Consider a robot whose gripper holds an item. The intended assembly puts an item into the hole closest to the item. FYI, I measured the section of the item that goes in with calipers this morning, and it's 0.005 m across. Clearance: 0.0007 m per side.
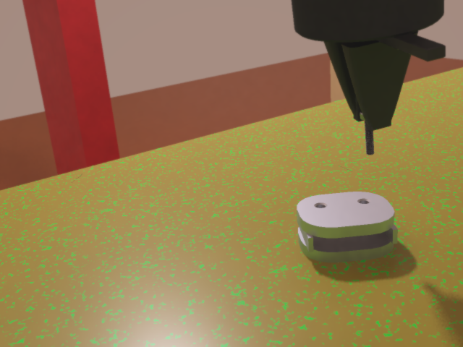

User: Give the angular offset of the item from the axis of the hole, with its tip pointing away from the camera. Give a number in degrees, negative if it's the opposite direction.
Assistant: 7
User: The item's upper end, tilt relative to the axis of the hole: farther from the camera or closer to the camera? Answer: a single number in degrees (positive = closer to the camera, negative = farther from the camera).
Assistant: 7
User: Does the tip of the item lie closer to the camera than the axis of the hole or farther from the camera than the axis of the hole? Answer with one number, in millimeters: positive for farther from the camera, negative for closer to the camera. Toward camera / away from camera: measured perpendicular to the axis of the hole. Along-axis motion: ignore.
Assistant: -7
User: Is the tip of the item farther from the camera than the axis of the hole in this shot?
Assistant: No
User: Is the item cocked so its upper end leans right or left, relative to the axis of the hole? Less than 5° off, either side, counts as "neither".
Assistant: neither
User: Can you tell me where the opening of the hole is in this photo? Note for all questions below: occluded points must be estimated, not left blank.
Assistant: (364, 201)
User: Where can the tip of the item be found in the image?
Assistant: (370, 153)
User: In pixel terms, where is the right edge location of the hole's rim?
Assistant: (369, 201)
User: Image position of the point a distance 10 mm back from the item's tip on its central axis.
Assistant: (369, 138)
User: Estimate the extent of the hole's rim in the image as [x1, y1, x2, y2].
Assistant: [359, 199, 369, 203]
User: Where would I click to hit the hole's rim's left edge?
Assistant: (358, 201)
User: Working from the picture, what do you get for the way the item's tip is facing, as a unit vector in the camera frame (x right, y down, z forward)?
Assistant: [0.16, 0.88, 0.45]
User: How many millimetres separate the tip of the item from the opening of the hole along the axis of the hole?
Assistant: 35 mm
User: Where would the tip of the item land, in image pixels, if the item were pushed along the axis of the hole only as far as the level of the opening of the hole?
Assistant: (369, 206)
